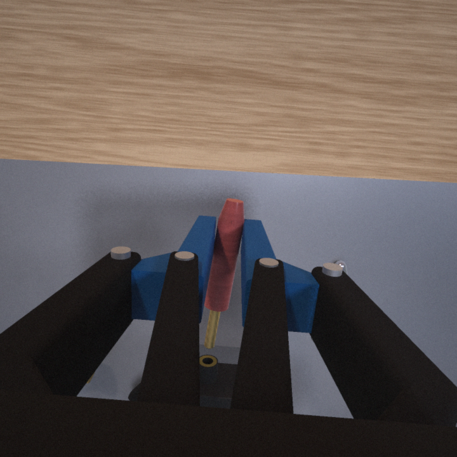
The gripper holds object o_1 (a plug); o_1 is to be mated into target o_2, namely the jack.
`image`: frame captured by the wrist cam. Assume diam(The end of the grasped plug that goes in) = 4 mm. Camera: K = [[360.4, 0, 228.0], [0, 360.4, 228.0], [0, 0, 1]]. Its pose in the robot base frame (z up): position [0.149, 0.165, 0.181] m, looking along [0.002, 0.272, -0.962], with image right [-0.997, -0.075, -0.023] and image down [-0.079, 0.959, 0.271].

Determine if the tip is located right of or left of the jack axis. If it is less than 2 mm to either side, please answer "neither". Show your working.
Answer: Tip at (208, 346), jack at (207, 361)
Gap along the axis ≈ 4.5 mm
Pushed straight in, it lands at (208, 356)
Its miss has a component of 0.1 px right
Scale that way ≈ 2.57 px/mm
Offset = 0.1 / 2.57 = 0.0 mm
So: neither
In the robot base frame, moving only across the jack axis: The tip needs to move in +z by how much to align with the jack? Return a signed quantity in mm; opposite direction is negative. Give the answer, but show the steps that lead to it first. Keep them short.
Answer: Move right ≈ -0.1 mm, along [-1.00, 0.00, -0.03]
Move away from the camera ≈ -2.8 mm, along [0.03, 0.00, -1.00]
z: -0.1 × -0.03 + -2.8 × -1.0 = 2.8 mm
So: 2.8
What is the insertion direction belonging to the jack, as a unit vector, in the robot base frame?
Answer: [0.00, 1.00, 0.00]
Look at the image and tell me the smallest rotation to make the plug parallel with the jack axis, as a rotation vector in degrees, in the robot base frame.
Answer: [-1, 0, 5]
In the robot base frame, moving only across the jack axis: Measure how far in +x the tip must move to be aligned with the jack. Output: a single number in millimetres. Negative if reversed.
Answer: 0.0
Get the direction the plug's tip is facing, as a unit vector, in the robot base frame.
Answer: [0.09, 1.00, 0.01]
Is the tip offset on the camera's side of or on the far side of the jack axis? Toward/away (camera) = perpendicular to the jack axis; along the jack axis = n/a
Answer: far side
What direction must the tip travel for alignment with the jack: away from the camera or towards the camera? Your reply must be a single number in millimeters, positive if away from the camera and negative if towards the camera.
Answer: -2.8
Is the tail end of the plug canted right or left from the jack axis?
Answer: right
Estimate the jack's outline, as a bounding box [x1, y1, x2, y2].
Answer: [202, 357, 213, 364]
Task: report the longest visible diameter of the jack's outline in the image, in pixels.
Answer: 11 px
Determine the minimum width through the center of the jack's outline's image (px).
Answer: 7 px
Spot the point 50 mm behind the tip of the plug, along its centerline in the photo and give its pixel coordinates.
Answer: (230, 224)
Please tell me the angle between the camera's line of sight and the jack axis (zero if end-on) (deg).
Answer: 54°
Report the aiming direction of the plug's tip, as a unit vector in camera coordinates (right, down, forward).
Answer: [-0.17, 0.95, 0.26]
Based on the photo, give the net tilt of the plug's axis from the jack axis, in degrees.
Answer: 5°
